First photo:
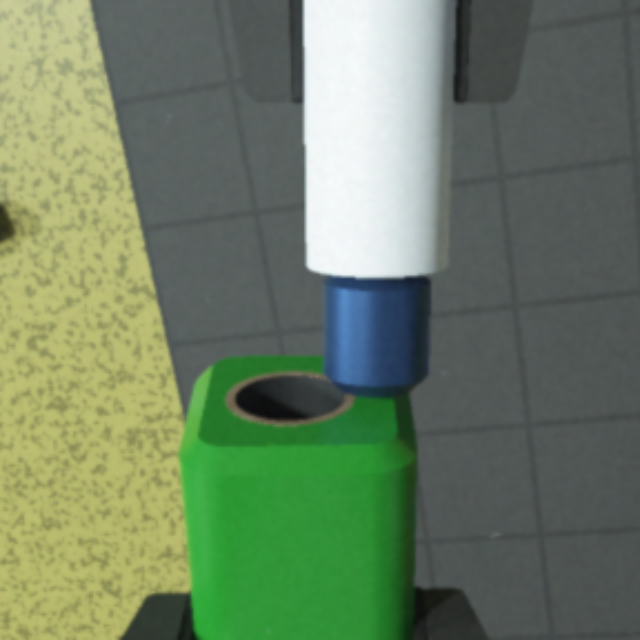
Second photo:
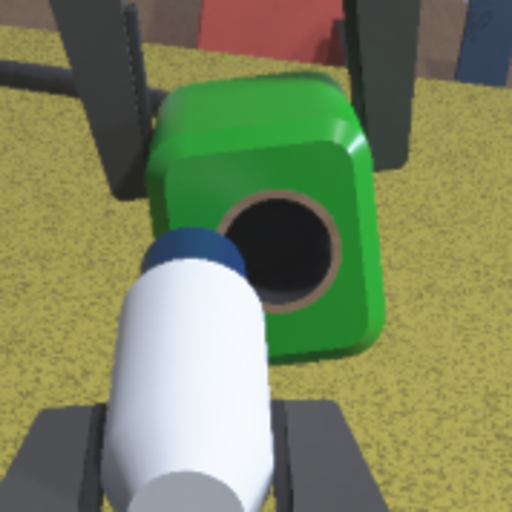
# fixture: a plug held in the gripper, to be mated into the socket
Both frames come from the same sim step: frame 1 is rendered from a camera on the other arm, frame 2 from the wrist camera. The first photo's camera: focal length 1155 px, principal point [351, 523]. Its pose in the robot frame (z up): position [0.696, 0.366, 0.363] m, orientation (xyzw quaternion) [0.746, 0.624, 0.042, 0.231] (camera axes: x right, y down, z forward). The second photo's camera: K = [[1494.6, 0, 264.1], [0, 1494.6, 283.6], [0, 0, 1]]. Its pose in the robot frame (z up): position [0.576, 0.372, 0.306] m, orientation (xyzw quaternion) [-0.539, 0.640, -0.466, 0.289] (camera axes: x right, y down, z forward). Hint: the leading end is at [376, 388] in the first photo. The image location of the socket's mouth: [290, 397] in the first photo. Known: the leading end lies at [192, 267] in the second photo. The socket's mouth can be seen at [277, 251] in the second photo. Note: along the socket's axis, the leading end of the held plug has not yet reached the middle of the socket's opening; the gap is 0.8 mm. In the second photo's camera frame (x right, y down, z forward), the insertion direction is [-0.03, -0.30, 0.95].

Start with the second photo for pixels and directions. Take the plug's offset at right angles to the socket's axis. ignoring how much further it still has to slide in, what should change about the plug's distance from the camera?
make it closer
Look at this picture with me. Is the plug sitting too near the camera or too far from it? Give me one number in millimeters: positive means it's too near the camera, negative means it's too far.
-1.3 mm
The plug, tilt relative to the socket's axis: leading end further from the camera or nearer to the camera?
Nearer
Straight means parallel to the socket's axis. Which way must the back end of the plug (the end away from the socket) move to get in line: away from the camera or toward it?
Toward it
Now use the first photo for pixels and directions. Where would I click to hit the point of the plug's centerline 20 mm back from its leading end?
[377, 209]
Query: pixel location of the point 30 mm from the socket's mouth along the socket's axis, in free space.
[280, 127]
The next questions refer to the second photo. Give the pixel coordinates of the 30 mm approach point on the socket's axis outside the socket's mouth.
[288, 339]
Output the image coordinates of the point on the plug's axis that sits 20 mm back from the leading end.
[190, 352]
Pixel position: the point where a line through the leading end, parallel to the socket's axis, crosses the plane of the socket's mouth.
[192, 265]
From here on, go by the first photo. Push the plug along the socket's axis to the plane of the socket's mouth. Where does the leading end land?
[376, 394]
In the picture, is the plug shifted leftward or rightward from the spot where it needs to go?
It's shifted rightward.
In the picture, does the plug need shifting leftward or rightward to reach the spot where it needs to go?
It needs shifting leftward.
